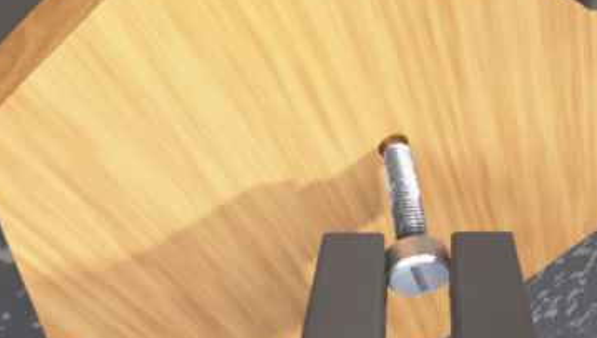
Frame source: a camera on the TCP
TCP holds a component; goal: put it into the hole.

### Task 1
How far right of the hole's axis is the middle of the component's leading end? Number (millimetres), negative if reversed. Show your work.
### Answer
Leading end at (397, 153), hole at (393, 146)
Gap along the axis ≈ 1.9 mm
Pushed straight in, it lands at (393, 146)
Its miss has a component of 0.3 px right
Scale that way ≈ 5.84 px/mm
Offset = 0.3 / 5.84 = 0.1 mm
So: 0.1

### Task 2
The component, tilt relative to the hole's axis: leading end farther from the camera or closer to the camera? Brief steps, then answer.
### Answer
If it were straight, the component would be seen about 48° from end-on
It's seen about 45° from end-on
Its back end leans 48 - 45 = 3° closer to the camera, so its leading end points farther from the camera
So: Farther

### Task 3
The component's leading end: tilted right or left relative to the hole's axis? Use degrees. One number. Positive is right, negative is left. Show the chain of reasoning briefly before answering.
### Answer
Leading end at (397, 153)
20 mm back along its center line: (414, 248)
If it were straight, that would be at (440, 243)
The difference has a component of 25.2 px left
At about 6.74 px/mm, that's 25.2 / 6.74 = 3.7 mm
Its back end leans asin(3.7 / 20) = 11° that way, so its leading end points right
So: 11

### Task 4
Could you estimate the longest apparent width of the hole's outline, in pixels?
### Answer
32 px

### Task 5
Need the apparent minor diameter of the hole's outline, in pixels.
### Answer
22 px

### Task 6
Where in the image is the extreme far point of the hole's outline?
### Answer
(398, 155)

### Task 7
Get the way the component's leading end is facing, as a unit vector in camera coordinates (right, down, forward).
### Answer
[-0.14, -0.69, 0.71]

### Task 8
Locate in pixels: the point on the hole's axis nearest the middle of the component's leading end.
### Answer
(396, 153)

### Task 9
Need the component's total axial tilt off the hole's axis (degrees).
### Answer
11°

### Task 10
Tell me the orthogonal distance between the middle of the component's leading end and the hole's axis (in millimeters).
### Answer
0.1 mm
